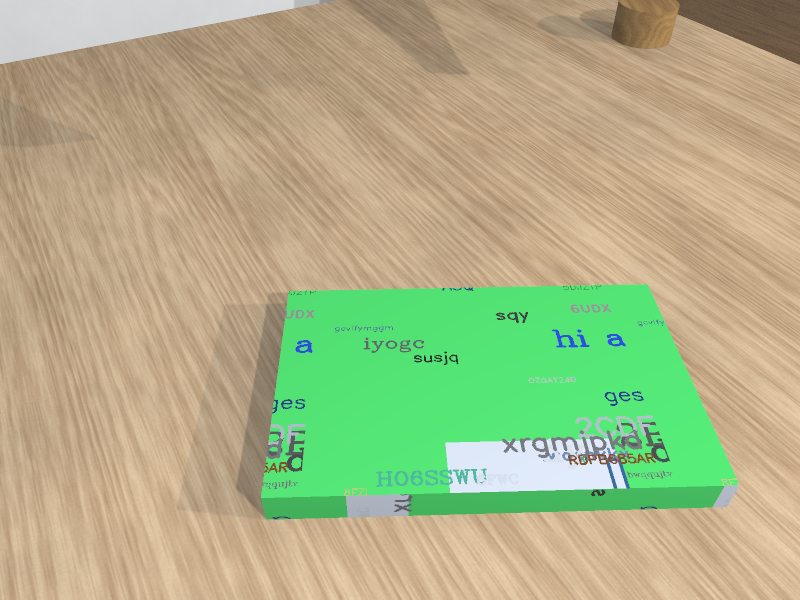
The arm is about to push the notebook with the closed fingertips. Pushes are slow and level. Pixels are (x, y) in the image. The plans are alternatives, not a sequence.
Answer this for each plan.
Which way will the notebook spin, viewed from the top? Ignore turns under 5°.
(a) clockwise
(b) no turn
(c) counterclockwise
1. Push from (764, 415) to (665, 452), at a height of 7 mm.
a
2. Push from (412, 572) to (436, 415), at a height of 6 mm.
a
